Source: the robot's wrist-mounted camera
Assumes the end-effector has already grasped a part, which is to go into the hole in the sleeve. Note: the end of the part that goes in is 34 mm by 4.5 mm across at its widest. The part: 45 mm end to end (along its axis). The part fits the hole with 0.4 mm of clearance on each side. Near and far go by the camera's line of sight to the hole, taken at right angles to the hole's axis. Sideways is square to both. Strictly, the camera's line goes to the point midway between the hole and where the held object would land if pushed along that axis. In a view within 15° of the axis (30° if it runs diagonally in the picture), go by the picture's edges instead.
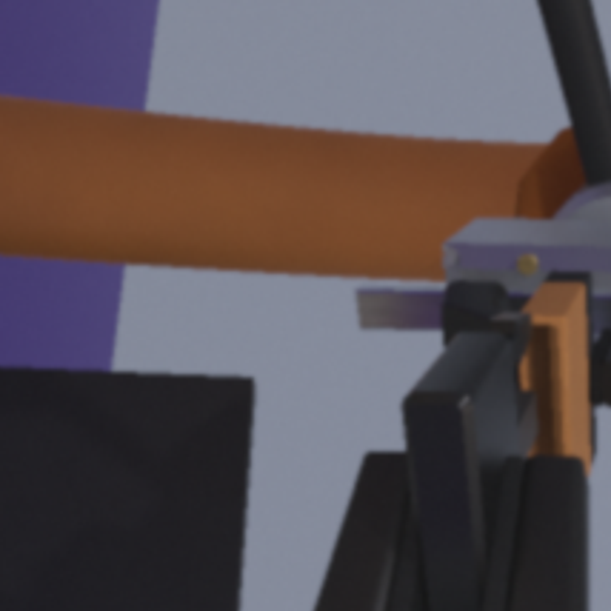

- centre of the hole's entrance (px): [546, 426]
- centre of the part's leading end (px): [522, 410]
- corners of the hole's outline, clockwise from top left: [524, 324], [557, 324], [566, 519], [535, 519]
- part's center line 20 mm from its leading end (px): [496, 463]
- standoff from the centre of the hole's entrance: 11.9 mm
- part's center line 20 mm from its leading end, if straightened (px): [493, 463]
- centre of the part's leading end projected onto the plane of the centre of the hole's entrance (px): [536, 384]
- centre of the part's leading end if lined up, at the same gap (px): [533, 454]
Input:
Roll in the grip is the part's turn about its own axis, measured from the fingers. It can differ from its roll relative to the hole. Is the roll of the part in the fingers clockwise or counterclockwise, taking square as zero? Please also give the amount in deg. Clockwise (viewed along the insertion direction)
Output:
0 deg
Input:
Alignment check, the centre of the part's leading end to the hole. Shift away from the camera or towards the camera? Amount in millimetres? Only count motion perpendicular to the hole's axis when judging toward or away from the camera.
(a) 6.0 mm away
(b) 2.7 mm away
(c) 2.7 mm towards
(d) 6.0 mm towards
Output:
a
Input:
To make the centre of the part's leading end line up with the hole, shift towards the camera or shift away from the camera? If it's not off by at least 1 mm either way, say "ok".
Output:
away
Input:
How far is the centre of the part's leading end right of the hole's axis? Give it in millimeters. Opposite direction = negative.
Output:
-4.4
